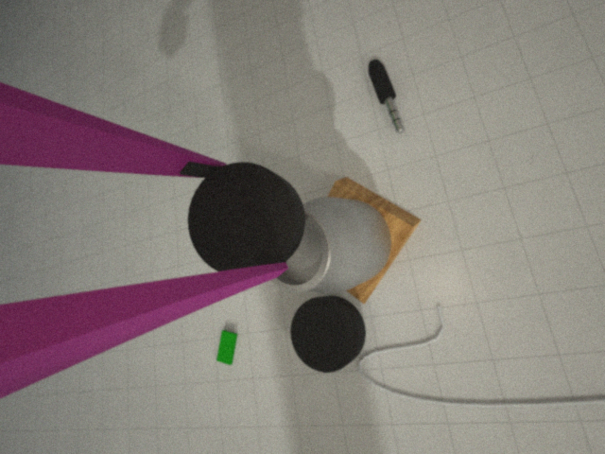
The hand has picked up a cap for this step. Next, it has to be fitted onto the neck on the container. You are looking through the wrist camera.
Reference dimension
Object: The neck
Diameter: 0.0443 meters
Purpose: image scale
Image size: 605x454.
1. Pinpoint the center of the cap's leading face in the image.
[255, 220]
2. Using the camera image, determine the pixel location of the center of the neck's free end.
[291, 250]
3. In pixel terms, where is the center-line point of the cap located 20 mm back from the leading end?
[239, 219]
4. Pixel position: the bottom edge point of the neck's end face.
[295, 291]
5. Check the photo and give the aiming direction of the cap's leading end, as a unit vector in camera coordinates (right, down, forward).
[0.22, 0.05, 0.98]
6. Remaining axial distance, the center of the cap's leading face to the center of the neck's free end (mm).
20 mm
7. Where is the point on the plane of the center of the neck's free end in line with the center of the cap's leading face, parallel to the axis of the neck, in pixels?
[278, 220]
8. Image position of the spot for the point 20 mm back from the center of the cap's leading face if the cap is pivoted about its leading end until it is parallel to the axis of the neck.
[227, 221]
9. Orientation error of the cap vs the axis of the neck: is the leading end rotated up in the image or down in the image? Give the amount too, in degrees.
down, 0.9°
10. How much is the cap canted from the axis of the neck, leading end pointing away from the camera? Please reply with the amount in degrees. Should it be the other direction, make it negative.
18.1
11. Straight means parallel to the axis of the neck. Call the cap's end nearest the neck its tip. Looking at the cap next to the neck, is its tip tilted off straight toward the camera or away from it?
Its tip is tilted off away from the camera.
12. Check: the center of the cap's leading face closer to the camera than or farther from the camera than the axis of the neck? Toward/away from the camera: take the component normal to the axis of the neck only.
farther
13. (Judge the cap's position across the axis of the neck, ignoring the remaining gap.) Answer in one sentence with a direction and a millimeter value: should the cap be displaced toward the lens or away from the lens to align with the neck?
It should be displaced 7 mm toward the lens.
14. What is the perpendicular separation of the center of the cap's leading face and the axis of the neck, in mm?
18 mm
